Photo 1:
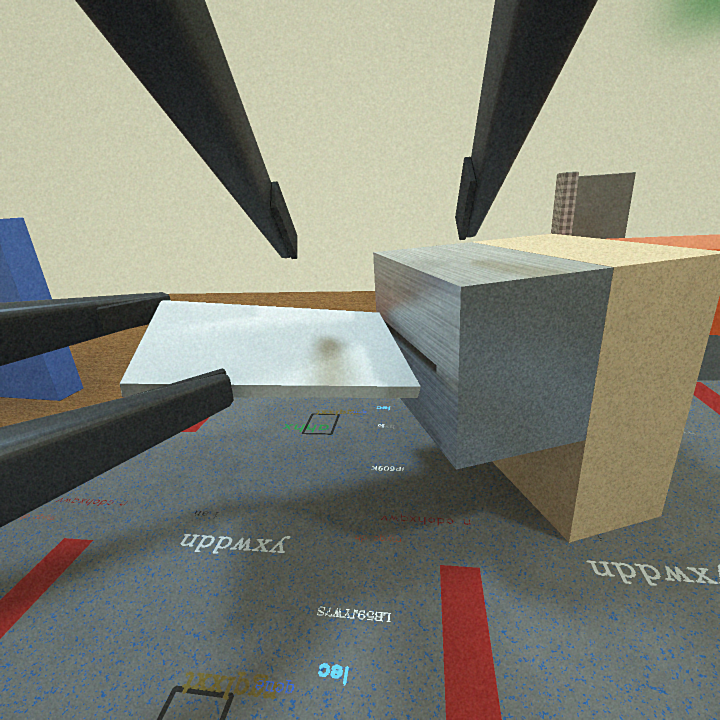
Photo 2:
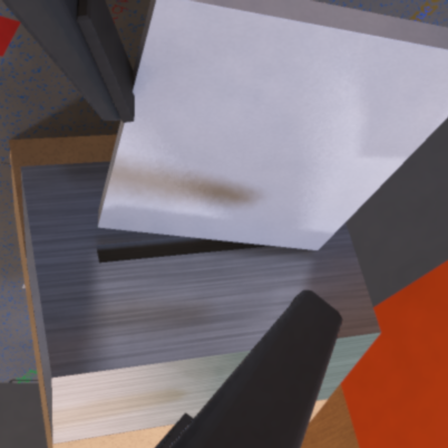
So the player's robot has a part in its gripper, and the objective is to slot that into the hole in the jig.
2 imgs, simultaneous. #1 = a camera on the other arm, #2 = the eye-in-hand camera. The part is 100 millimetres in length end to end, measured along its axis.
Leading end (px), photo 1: [396, 349]
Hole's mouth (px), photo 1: [405, 344]
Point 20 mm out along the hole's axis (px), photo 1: [361, 351]
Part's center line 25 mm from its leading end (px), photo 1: [339, 347]
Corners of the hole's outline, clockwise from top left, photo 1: [382, 319], [436, 365], [436, 379], [383, 330]
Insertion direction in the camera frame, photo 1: [0.97, -0.15, 0.21]
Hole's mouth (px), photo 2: [210, 243]
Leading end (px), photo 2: [212, 231]
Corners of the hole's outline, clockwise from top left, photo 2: [95, 245], [311, 225], [316, 241], [99, 263]
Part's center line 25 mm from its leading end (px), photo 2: [233, 195]
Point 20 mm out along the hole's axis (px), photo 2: [222, 204]
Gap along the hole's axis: 4.3 mm
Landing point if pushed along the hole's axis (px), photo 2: [209, 239]
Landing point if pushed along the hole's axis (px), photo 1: [405, 347]

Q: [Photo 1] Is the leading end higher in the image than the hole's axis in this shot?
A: No

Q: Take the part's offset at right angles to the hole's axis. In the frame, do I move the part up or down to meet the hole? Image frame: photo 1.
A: up

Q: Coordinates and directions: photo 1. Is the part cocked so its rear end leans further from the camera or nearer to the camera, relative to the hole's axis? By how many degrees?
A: Nearer, 2°

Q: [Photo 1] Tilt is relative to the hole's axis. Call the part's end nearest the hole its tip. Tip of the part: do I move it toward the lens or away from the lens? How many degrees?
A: Toward the lens, 2°

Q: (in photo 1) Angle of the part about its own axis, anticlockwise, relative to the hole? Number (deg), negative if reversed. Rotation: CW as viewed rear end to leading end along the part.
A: -11

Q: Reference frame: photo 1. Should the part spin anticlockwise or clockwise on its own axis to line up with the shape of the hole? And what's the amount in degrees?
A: Anticlockwise, 11°

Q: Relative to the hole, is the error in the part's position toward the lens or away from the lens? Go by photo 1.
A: Away from the lens

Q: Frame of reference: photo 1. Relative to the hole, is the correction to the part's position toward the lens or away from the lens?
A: Toward the lens
